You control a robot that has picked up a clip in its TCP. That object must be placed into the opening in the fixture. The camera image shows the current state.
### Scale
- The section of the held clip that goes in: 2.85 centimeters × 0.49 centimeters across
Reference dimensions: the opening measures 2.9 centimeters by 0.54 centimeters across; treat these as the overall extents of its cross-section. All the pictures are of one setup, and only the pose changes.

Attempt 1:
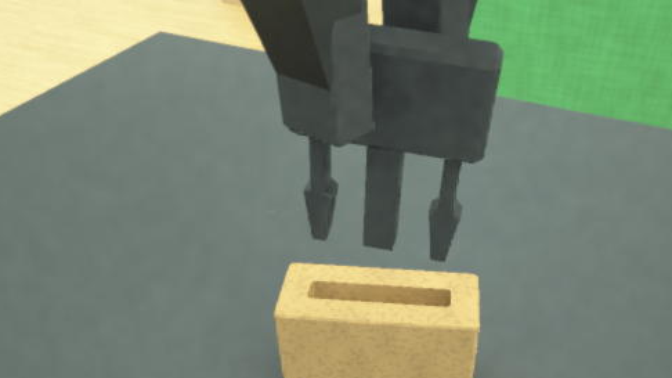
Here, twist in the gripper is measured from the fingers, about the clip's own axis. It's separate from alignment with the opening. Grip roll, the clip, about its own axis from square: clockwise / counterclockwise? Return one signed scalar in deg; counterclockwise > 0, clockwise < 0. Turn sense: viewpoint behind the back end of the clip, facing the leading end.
+32
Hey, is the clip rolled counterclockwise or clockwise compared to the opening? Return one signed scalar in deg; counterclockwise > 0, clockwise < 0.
-6
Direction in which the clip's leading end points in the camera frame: [-0.06, 0.70, 0.71]
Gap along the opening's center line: 13.3 mm

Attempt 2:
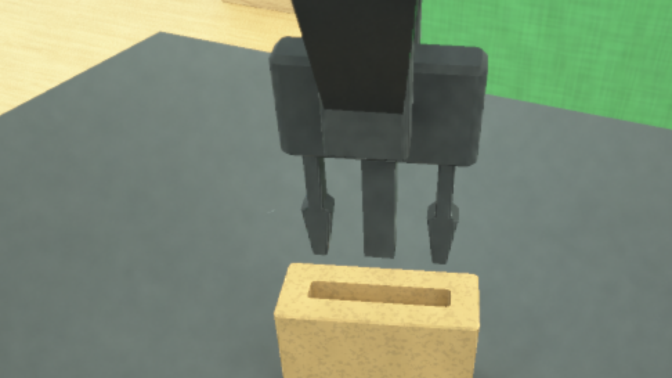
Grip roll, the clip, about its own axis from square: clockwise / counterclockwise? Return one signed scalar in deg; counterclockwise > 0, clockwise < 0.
0
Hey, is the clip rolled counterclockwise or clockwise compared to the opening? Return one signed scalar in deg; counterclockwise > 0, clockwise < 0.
-1
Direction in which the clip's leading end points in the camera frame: [-0.01, 0.70, 0.72]
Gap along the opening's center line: 11.2 mm

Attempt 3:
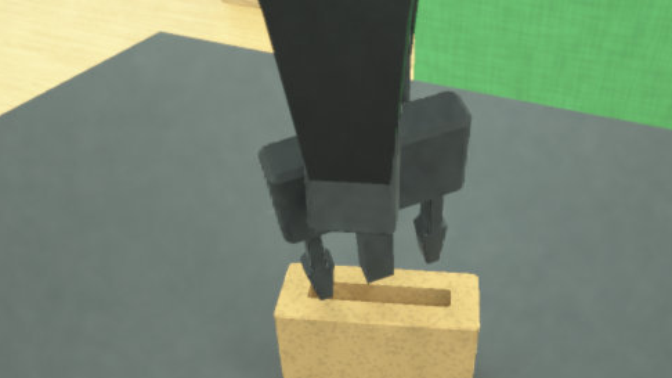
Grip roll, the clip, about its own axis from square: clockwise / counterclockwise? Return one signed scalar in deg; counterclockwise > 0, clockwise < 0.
+26
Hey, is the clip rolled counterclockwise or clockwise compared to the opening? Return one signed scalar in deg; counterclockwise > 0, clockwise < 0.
+26
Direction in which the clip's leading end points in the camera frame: [0.02, 0.50, 0.86]
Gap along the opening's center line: 4.1 mm

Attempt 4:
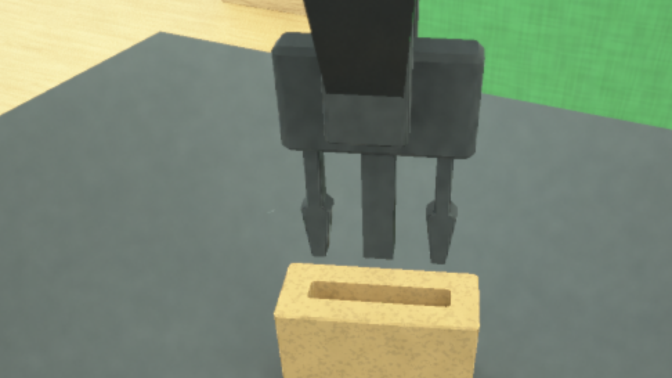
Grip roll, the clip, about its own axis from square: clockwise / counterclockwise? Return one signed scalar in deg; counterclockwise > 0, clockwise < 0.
0
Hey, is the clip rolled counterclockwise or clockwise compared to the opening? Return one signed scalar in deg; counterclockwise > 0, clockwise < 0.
0
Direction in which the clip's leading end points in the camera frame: [-0.01, 0.76, 0.65]
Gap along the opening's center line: 10.7 mm
